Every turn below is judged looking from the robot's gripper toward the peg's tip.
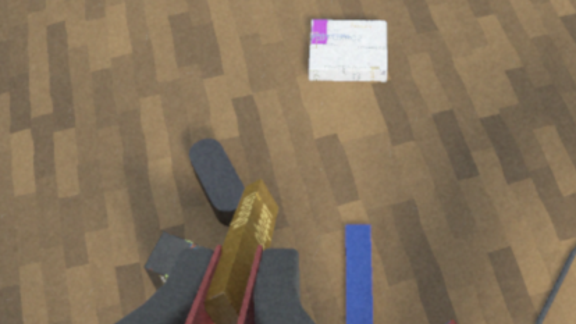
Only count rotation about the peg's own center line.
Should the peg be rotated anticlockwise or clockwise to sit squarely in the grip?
clockwise
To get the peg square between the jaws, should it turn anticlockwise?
no
